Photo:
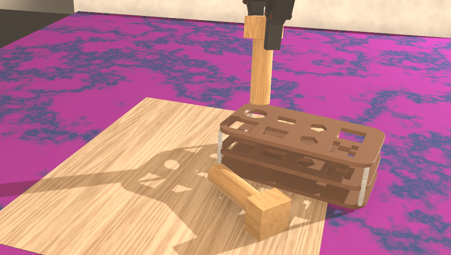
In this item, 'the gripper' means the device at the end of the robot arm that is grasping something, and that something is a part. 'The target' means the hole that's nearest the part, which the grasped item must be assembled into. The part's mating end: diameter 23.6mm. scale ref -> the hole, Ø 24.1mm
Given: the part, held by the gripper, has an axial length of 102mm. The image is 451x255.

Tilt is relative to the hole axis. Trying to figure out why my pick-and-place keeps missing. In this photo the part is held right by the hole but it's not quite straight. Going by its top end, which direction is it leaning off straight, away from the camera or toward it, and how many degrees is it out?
Away from the camera, 10°
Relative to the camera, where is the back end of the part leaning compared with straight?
Away from the camera
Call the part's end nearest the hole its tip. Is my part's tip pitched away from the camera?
No.
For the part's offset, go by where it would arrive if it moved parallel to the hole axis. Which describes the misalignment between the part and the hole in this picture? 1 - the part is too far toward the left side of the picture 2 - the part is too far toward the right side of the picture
2
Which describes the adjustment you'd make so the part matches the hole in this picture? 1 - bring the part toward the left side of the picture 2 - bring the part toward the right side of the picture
1
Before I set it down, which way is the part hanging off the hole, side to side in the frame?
Right
